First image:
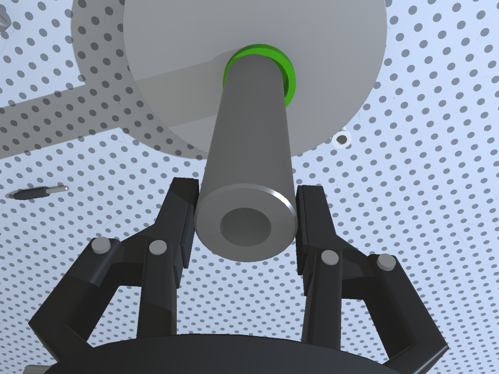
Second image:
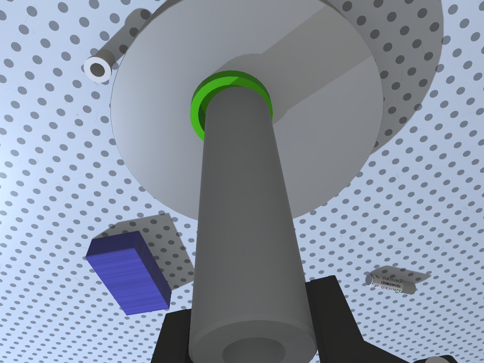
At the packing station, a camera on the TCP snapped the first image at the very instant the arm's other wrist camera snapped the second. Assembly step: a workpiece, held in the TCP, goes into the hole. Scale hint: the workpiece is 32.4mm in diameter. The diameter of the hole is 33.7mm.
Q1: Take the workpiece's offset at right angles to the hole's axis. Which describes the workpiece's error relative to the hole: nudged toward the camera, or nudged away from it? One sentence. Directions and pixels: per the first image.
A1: It's nudged toward the camera.
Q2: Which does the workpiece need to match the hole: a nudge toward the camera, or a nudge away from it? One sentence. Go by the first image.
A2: It needs a nudge away from the camera.
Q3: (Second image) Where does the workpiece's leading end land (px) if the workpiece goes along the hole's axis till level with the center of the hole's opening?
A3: x=237, y=116
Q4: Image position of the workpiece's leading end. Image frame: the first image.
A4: x=254, y=82
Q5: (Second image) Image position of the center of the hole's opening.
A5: x=231, y=116
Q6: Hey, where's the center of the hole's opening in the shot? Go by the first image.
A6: x=259, y=85
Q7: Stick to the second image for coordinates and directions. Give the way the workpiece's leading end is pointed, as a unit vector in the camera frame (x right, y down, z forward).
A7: [-0.04, -0.61, 0.79]
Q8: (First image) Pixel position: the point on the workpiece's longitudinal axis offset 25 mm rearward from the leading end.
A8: x=253, y=100
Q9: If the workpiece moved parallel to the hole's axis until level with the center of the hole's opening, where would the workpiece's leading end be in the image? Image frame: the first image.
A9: x=254, y=82
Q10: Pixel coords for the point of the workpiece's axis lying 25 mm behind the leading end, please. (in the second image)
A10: x=239, y=143
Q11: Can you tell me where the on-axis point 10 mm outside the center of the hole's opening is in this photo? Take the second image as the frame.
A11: x=231, y=126
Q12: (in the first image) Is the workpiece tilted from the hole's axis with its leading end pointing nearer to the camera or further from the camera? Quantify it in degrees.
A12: 0°
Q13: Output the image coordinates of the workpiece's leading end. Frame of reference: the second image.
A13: x=237, y=116
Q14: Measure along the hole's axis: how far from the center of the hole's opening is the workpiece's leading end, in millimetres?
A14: 0.1 mm
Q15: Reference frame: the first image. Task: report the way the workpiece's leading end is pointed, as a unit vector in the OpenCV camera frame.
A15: [0.03, -0.58, 0.81]
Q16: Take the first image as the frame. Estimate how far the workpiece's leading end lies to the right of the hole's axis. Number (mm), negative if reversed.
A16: -2.9
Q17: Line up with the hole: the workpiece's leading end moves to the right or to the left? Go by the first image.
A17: right
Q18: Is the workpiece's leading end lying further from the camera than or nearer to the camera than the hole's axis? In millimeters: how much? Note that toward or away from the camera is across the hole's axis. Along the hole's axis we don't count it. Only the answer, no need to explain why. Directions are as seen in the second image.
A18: further, 0.5 mm
